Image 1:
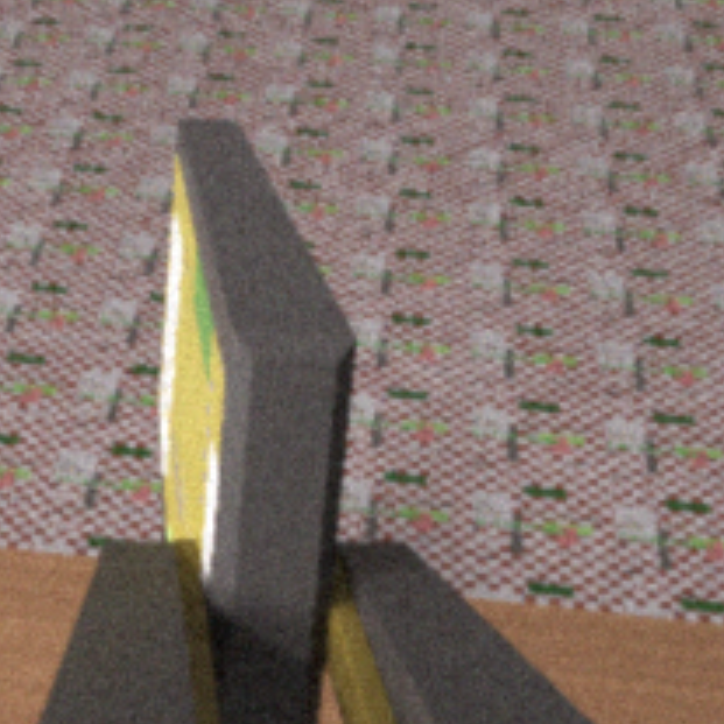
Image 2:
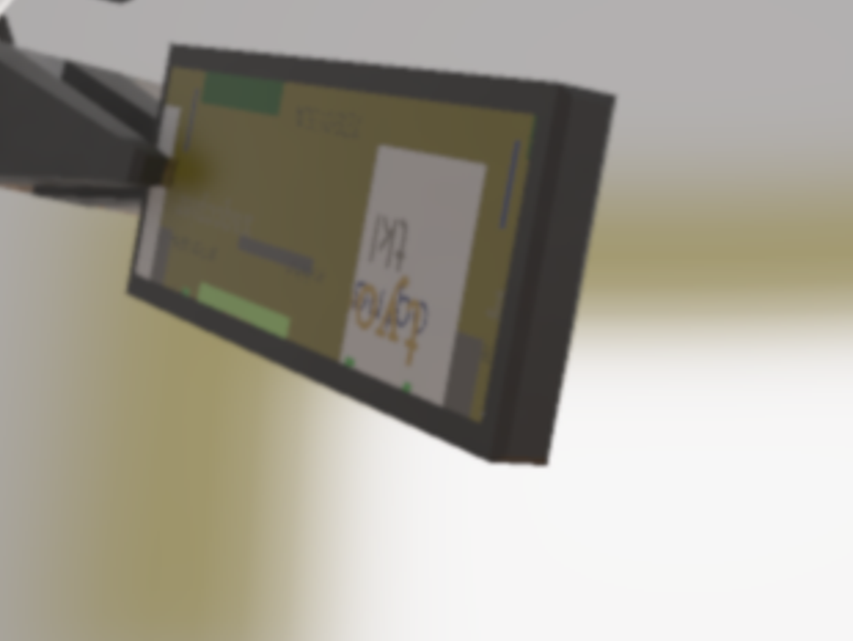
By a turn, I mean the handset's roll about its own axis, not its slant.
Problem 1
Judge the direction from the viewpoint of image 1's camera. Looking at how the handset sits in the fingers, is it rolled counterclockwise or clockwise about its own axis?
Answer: Clockwise
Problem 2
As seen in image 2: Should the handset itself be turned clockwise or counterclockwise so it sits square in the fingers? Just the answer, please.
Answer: Clockwise
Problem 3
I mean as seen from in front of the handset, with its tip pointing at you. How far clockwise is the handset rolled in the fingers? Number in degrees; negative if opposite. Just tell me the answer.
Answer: -4
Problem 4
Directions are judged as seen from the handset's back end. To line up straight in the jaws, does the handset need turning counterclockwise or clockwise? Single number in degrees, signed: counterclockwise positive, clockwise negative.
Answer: 4
